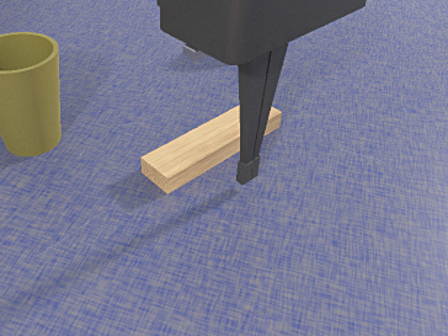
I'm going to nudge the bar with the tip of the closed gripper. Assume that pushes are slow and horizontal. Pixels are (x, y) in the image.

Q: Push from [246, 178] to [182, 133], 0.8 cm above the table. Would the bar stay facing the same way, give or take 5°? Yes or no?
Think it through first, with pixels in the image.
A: In the image, it goes mostly left.
The center of mass is at [215, 140].
The push's line passes below the center of mass.
Pushing left, below the center of mass, turns it clockwise.
Answer: No
